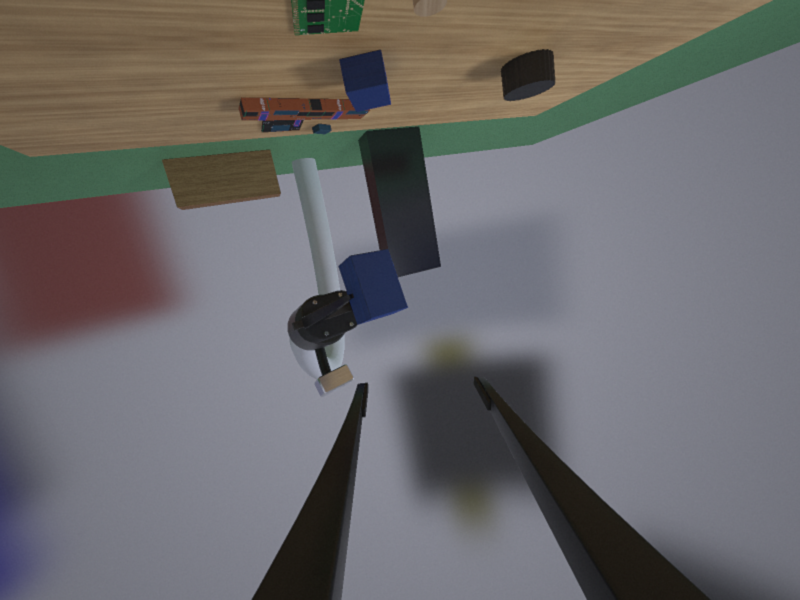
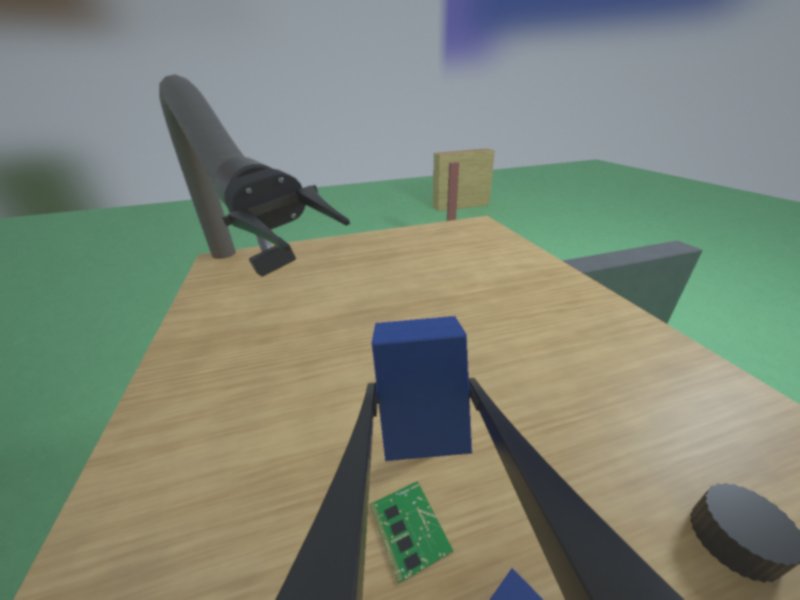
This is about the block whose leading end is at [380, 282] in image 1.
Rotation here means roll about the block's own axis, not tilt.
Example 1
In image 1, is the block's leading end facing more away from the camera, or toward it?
toward
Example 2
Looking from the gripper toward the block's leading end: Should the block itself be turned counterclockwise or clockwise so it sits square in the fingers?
clockwise
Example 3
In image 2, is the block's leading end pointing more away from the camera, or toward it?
away
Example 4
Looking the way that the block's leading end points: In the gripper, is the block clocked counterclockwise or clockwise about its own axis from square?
counterclockwise
